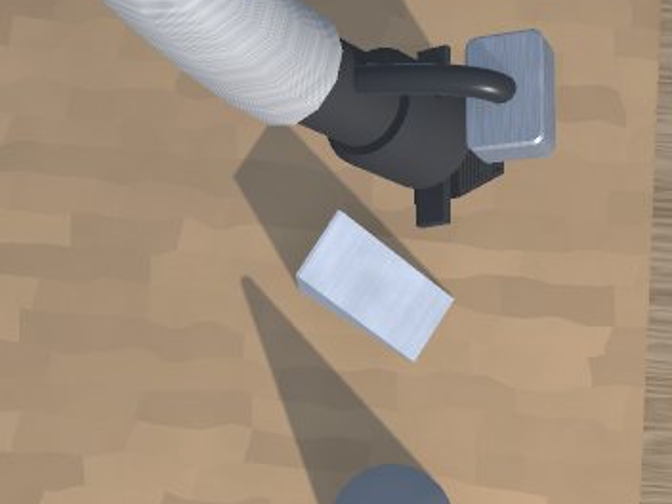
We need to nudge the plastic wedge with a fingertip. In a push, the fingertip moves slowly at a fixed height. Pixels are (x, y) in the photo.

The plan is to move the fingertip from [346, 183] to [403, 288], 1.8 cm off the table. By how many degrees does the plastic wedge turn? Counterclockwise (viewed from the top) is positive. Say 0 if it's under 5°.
-27
